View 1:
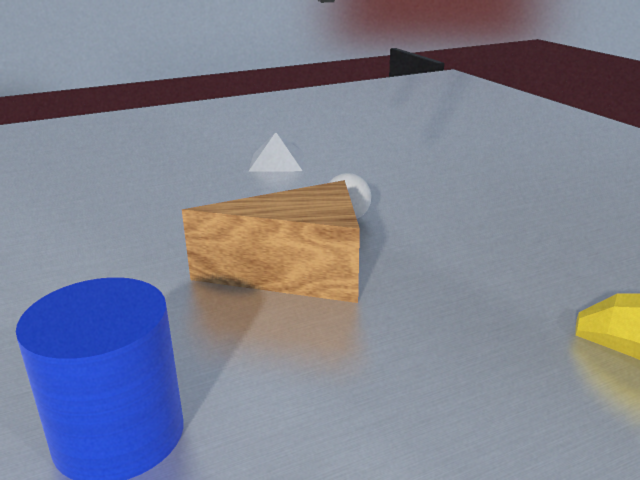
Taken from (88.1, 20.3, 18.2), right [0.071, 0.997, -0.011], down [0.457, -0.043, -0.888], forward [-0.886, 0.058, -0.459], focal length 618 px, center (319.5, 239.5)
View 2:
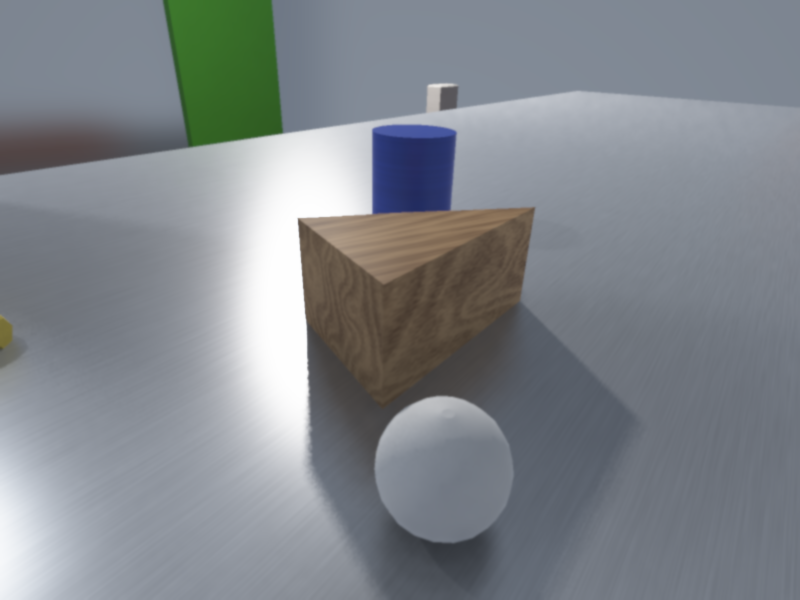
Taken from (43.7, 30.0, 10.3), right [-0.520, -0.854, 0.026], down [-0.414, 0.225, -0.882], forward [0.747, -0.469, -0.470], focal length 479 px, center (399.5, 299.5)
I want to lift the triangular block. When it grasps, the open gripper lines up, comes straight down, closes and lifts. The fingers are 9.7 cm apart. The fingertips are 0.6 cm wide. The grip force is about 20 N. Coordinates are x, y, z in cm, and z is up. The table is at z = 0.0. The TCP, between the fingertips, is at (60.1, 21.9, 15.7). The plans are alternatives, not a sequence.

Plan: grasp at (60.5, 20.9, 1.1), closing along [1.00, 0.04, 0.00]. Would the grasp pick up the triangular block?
No.

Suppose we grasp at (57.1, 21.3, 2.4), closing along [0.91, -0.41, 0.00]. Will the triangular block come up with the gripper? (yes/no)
yes

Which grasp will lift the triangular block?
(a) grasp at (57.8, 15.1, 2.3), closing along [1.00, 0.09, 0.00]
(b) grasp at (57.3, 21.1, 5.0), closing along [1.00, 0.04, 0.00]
(a)

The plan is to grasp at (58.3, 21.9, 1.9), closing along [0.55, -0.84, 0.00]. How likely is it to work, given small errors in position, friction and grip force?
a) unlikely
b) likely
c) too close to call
c
